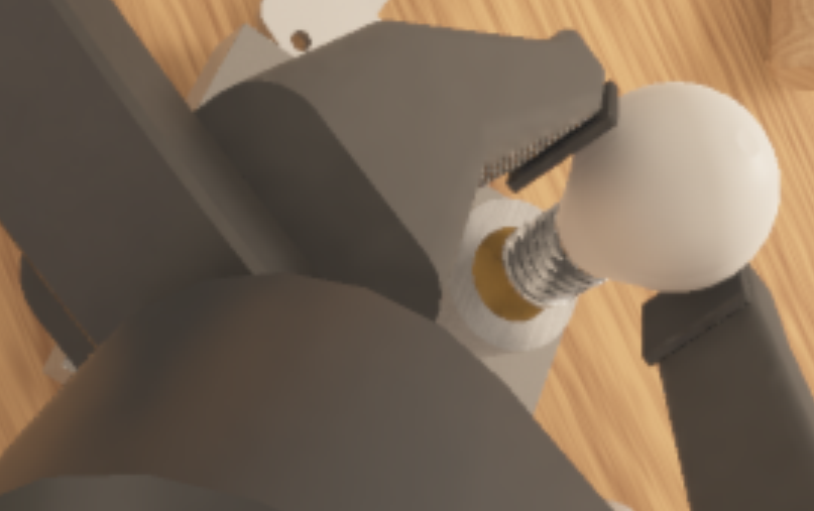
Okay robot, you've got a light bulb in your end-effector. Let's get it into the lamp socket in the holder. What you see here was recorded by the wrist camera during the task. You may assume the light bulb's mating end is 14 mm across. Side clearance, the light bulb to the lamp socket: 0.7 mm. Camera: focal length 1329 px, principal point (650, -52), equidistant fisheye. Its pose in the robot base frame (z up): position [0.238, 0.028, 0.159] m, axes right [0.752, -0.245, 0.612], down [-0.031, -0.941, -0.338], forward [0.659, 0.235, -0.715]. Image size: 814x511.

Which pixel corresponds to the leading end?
(536, 268)

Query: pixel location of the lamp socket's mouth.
(514, 274)

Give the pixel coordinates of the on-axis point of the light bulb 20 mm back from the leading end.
(620, 218)

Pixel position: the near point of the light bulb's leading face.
(505, 275)

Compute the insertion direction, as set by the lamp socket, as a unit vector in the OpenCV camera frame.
[-0.61, 0.34, 0.71]

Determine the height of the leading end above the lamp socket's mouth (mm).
6.4 mm

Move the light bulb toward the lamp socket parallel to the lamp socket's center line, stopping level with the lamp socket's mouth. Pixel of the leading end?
(514, 274)

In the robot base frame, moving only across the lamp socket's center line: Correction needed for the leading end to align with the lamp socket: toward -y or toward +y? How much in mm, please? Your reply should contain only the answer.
0.0 mm

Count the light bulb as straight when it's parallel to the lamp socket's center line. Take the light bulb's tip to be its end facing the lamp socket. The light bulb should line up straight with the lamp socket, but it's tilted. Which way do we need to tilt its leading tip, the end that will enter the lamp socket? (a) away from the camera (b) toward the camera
a

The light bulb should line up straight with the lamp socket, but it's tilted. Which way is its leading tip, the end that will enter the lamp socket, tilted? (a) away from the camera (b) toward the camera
b

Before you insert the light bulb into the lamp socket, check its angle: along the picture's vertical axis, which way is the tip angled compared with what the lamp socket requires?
Down

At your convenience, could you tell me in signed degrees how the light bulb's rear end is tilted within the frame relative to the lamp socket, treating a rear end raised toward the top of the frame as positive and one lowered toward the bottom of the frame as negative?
+10.5°

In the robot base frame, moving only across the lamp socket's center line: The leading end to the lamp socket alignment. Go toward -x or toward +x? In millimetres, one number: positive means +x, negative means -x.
0.0

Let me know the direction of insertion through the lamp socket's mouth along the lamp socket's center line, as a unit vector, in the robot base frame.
[0.00, 0.00, -1.00]

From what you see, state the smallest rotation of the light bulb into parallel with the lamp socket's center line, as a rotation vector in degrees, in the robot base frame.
[11, -9, 0]
